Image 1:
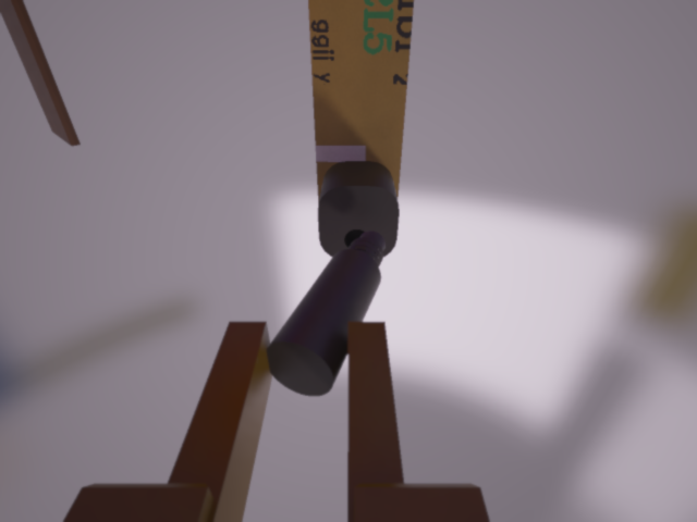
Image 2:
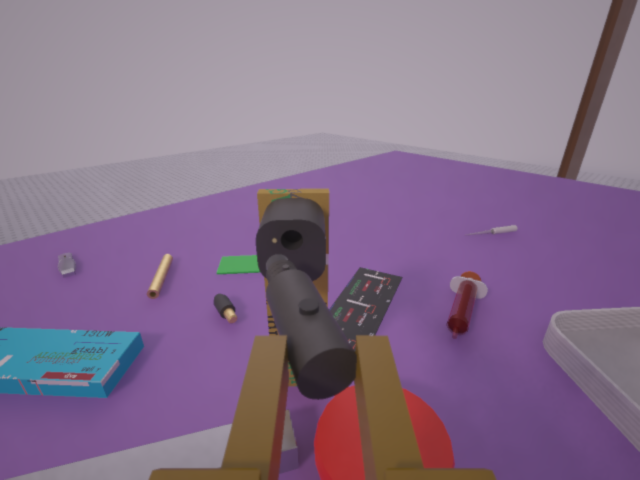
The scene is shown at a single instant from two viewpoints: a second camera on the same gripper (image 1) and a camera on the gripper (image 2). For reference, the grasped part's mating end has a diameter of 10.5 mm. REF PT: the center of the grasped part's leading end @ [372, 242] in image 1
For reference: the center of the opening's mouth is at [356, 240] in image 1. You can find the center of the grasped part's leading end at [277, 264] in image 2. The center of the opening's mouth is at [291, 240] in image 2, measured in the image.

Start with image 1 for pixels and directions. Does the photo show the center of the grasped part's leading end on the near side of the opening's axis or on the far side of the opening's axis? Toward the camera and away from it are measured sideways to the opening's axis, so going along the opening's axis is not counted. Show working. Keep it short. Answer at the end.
Image 1: tip at [372, 242], opening at [356, 240]
Image 2: tip at [277, 264], opening at [291, 240]
Let g be the gap along the axis, d the offset away from image 1's camera, and s the offset to the right in image 1
s ≈ 6.5 mm
In image 1 it looks 0.8 mm out along the axis: 0.5 g + 0.86 d - 0.04 s = 0.8
In image 2 it looks 11.5 mm out along the axis: 0.44 g - 0.88 d + 0.19 s = 11.5
Solving: g = 11.9 mm, d = -5.7 mm
So: Near side
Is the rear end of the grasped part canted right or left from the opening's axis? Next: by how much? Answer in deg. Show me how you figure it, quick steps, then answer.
Tip at [372, 242]
50 mm back along its center line: [323, 327]
If it were straight, that would be at [379, 334]
The difference has a component of 56.3 px left
At about 3.58 px/mm, that's 56.3 / 3.58 = 15.7 mm
Its rear end leans asin(15.7 / 50) = 18° that way, so its tip points right
So: Left, 18°
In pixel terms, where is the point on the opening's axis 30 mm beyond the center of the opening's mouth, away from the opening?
[356, 282]
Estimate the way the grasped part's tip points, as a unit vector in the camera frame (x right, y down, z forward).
[0.33, -0.52, 0.79]
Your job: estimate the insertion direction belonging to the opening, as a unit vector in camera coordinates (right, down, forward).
[0.02, -0.55, 0.84]
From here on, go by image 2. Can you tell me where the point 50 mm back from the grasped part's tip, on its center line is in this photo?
[311, 337]
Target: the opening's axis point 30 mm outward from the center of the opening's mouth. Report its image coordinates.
[287, 273]
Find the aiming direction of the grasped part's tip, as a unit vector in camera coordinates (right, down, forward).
[-0.33, -0.41, 0.85]
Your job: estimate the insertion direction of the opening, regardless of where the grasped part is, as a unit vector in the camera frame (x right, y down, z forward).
[-0.02, -0.44, 0.90]
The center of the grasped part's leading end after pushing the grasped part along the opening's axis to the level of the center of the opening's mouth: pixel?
[279, 251]
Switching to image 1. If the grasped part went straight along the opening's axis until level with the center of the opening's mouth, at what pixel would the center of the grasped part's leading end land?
[371, 227]
